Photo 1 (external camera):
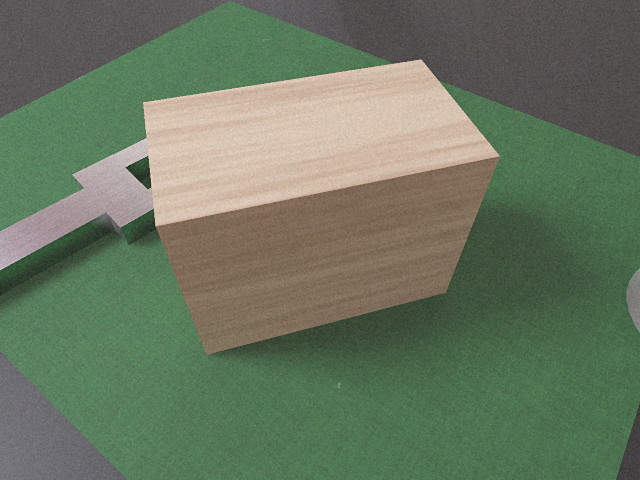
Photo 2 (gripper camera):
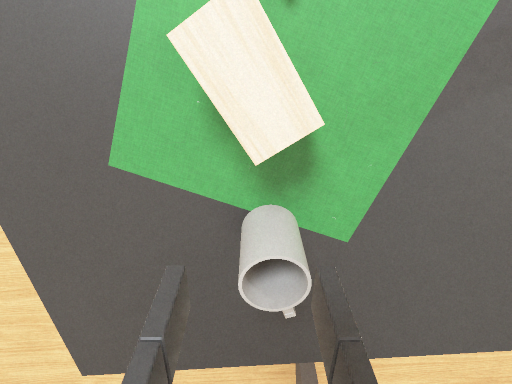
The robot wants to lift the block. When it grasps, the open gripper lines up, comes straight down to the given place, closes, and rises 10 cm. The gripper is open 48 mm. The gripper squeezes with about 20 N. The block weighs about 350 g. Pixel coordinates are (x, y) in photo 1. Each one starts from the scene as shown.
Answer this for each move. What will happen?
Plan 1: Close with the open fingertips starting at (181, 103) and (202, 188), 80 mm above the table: A finger hits the block on the way in.
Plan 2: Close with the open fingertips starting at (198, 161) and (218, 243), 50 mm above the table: A finger hits the block on the way in.
